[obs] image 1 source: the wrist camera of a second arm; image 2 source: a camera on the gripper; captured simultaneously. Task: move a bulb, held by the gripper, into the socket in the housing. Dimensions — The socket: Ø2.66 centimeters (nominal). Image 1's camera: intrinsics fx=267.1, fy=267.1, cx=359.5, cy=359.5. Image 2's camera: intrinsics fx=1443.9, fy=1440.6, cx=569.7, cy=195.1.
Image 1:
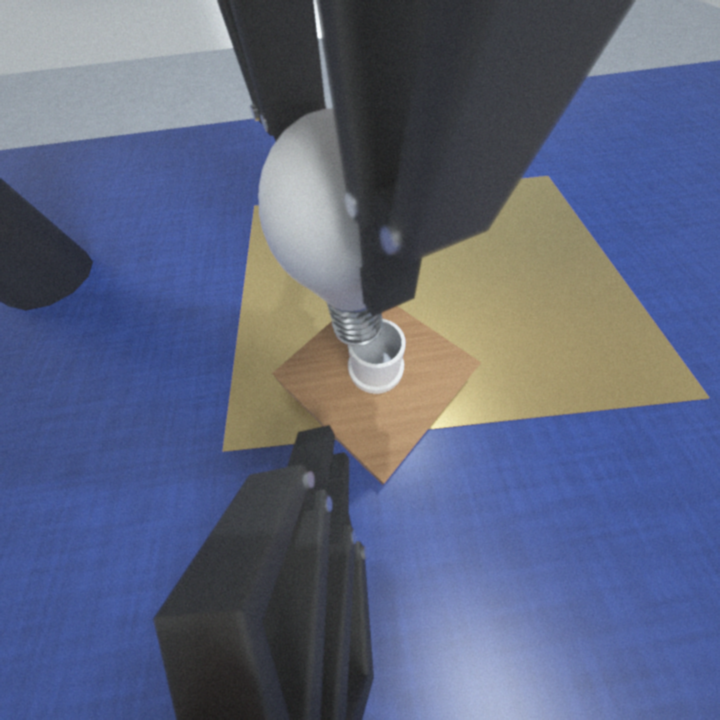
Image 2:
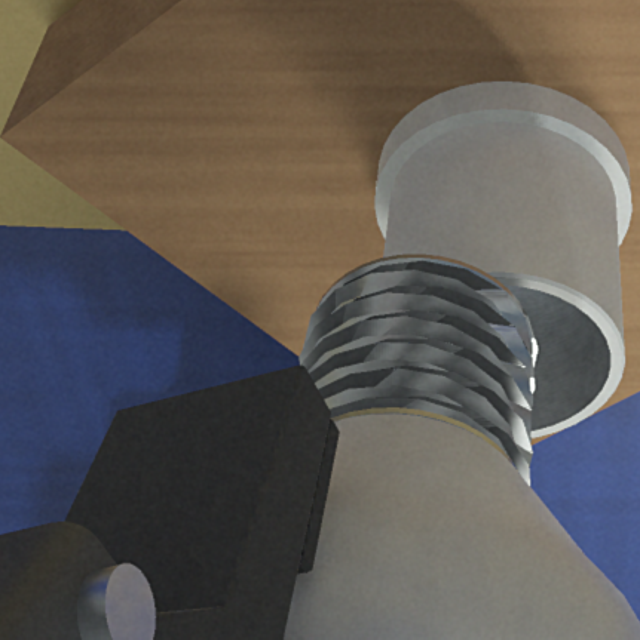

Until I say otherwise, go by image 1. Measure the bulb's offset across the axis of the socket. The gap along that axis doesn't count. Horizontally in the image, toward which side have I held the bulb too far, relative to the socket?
The left.

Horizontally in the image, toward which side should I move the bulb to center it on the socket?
The right.

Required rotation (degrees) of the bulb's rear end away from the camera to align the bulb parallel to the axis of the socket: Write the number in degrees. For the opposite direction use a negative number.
-7

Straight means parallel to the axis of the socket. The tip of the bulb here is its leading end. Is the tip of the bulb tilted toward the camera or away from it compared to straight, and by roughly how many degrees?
Toward the camera, 7°

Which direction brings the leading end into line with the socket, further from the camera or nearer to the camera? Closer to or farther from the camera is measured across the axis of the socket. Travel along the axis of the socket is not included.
Nearer

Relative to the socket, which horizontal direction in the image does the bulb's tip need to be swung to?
Left

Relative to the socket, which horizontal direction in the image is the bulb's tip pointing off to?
Right
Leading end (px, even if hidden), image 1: (358, 327)
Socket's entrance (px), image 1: (376, 341)
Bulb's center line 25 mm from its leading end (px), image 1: (353, 291)
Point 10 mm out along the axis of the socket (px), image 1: (376, 330)
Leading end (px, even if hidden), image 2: (423, 338)
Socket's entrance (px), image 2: (498, 363)
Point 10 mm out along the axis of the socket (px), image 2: (496, 430)
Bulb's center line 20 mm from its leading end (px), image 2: (405, 466)
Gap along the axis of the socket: 3.2 mm
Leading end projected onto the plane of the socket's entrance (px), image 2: (424, 317)
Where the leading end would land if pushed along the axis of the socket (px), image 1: (358, 331)

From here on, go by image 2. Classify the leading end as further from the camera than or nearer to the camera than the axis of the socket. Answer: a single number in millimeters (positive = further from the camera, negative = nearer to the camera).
-7.3

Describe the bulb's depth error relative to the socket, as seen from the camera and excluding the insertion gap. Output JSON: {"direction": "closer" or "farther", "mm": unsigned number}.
{"direction": "closer", "mm": 7.3}
